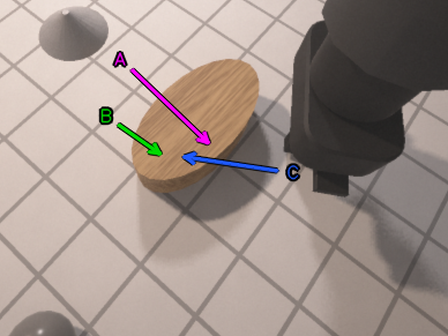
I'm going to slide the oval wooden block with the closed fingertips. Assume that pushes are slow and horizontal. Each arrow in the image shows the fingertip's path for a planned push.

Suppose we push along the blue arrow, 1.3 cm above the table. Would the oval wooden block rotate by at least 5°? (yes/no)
yes
